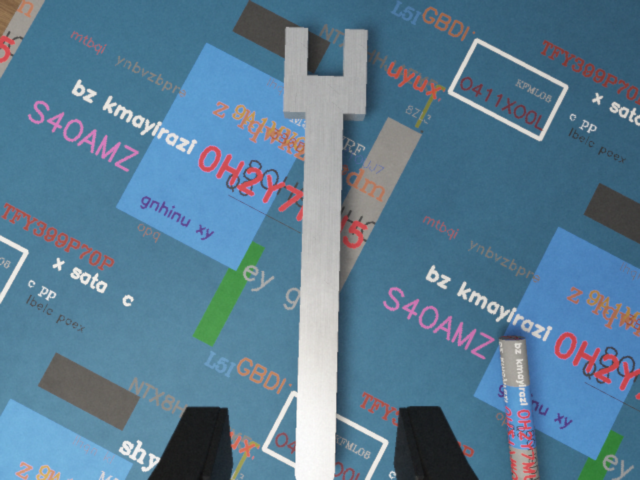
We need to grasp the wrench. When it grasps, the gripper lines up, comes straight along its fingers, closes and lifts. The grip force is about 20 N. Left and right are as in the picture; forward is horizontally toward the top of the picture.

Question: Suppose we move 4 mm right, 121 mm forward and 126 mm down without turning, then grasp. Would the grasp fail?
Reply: Yes
